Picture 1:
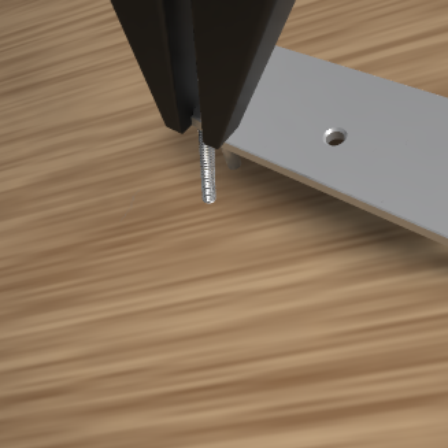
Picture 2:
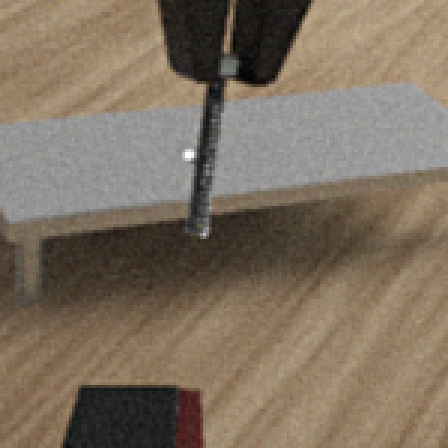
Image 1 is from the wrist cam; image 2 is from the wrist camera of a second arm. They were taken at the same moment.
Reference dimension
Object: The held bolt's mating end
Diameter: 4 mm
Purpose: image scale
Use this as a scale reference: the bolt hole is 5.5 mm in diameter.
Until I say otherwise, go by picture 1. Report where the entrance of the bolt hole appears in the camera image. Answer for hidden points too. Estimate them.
(334, 136)
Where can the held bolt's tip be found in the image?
(208, 198)
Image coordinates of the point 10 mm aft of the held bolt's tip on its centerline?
(207, 173)
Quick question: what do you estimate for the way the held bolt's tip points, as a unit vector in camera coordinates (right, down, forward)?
[0.03, 0.50, 0.87]
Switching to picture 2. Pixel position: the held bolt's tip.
(195, 233)
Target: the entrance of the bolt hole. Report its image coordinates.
(202, 157)
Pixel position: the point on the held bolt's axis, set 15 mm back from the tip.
(207, 146)
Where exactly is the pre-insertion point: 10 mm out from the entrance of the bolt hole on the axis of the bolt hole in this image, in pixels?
(204, 110)
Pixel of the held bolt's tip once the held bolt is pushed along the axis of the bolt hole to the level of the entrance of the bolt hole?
(194, 260)
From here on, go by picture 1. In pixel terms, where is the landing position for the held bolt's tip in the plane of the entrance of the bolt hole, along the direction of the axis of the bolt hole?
(213, 210)
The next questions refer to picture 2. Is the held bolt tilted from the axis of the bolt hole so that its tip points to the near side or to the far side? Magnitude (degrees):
14° to the near side
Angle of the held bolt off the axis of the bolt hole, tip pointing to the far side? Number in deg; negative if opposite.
-14
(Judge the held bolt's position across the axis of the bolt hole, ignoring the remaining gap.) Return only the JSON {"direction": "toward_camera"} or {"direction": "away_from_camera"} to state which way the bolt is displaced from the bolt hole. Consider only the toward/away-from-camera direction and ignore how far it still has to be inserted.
{"direction": "toward_camera"}
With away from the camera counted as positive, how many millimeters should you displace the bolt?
41.6 mm
